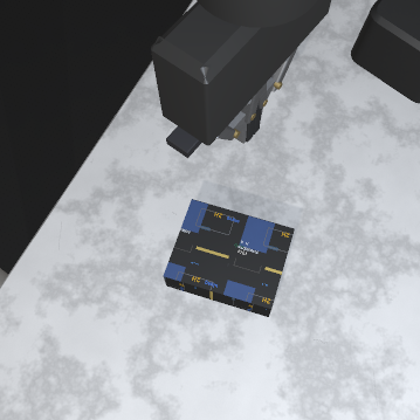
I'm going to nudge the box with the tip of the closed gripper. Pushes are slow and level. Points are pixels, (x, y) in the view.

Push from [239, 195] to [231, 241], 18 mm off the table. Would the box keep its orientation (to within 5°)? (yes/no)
yes
